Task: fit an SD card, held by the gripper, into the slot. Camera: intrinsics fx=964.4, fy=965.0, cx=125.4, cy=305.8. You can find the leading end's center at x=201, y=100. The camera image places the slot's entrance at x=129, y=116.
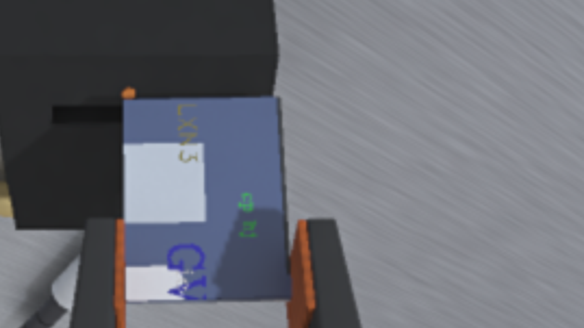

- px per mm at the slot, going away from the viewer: 4.4
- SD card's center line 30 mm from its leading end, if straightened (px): x=208, y=258

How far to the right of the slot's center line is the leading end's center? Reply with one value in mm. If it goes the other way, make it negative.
12

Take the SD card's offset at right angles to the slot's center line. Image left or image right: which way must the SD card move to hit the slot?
Image left
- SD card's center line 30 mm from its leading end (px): x=208, y=287

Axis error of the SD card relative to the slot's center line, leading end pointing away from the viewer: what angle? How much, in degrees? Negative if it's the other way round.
-18
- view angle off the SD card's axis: 63°
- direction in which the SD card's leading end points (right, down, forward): [-0.01, -0.96, 0.27]
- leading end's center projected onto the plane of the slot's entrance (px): x=201, y=80

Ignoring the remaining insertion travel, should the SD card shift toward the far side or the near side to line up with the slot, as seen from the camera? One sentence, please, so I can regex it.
It should shift toward the far side.
